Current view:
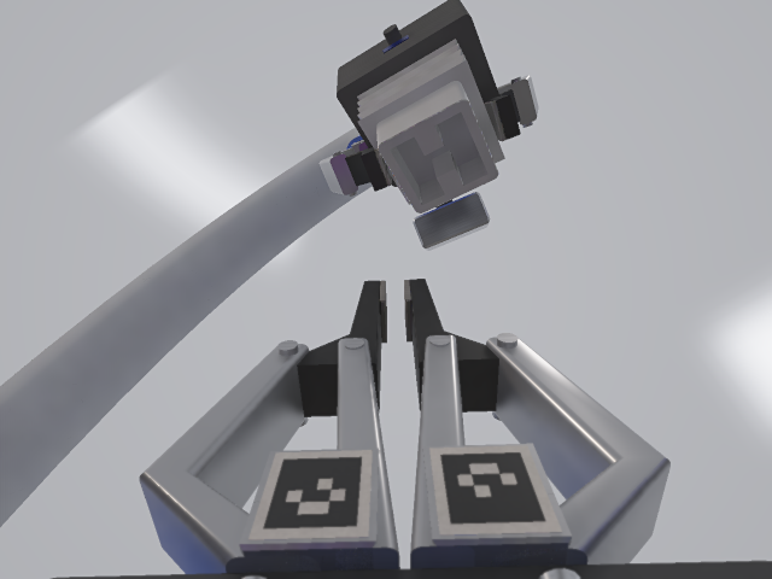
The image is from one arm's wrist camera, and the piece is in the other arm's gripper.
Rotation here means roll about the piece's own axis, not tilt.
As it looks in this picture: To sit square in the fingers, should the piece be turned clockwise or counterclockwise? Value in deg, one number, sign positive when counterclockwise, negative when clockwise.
-9
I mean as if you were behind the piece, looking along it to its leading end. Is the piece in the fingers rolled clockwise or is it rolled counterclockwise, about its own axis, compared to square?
Clockwise
